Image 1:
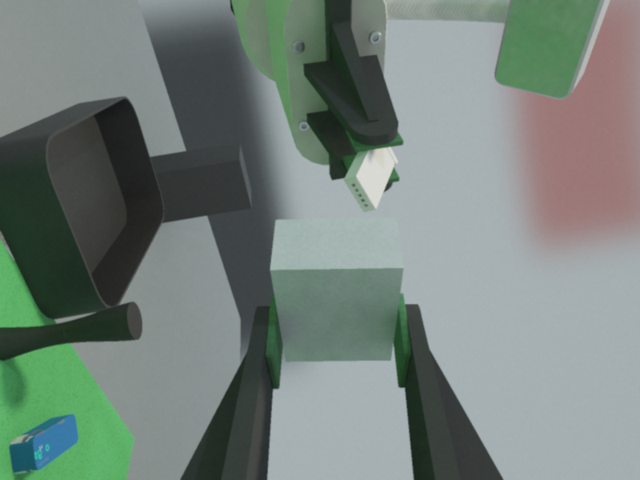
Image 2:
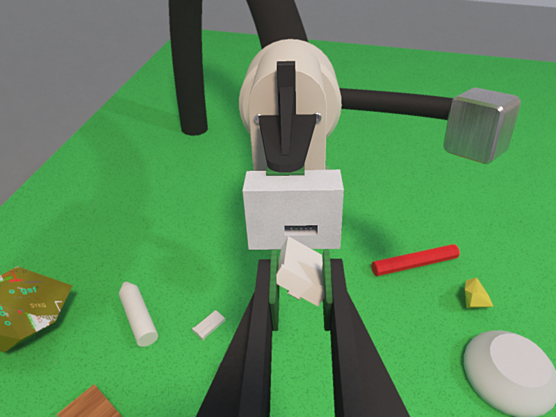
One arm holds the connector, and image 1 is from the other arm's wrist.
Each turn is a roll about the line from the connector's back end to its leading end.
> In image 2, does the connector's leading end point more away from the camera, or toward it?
Away
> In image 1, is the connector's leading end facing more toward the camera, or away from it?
Toward
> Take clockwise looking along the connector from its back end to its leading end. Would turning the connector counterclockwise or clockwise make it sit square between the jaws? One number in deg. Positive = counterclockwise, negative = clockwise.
+31.0
